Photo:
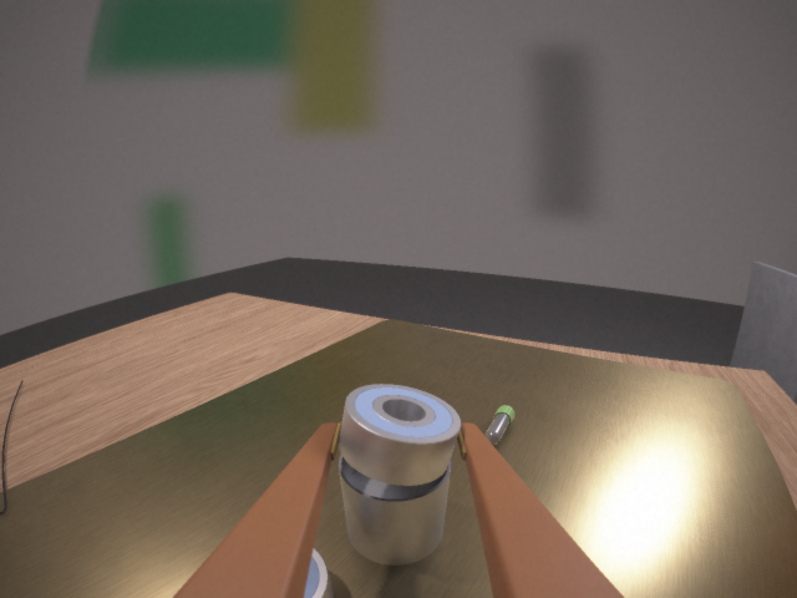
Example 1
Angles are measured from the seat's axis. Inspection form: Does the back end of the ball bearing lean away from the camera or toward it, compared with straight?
The back end leans 4.7° away from the camera.
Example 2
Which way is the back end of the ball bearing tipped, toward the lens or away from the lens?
Away from the lens
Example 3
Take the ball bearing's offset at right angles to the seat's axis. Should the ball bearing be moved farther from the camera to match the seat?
Yes
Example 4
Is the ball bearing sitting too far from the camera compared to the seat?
No
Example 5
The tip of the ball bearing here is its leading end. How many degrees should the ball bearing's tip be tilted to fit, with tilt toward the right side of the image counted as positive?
11.5°
